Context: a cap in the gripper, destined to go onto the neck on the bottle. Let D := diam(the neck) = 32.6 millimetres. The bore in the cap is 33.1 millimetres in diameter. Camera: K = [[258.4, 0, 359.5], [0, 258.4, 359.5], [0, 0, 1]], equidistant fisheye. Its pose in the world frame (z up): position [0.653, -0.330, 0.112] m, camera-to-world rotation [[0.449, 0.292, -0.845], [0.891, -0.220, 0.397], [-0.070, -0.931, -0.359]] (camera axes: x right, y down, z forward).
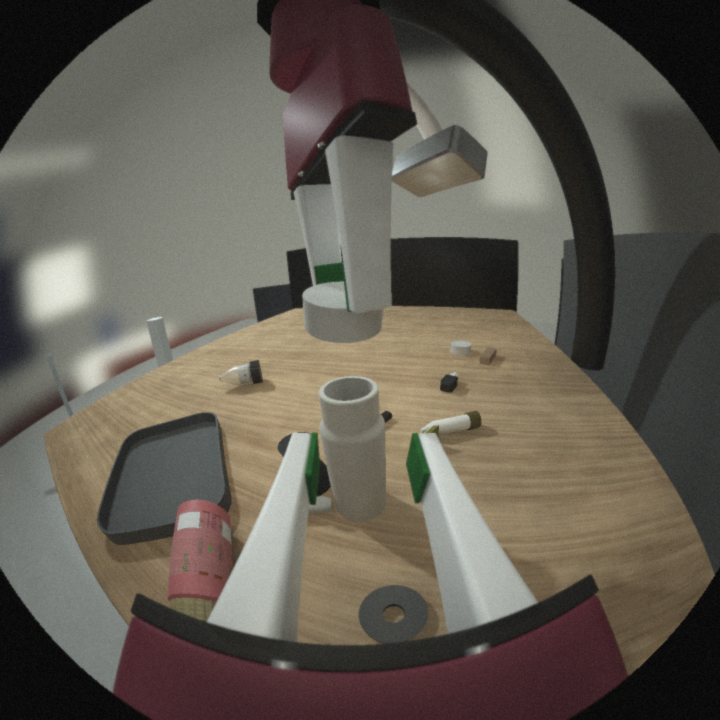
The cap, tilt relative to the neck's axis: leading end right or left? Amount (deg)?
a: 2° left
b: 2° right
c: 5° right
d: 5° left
d
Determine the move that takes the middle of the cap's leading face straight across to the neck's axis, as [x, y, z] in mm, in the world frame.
[-1.0, -0.2, 0.0]
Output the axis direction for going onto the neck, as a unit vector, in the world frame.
[0.00, 0.00, -1.00]
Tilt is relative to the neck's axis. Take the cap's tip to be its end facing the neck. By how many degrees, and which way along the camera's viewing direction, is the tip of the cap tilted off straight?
13° away from the camera
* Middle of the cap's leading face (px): [343, 324]
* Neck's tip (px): [348, 388]
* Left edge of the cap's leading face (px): [304, 324]
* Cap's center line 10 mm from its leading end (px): [343, 305]
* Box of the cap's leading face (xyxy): [304, 309, 381, 343]
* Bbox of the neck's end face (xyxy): [319, 376, 377, 403]
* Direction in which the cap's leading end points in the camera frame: [-0.04, 0.83, 0.55]
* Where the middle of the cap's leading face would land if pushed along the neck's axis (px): [349, 388]
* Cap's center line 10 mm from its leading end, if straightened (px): [341, 303]
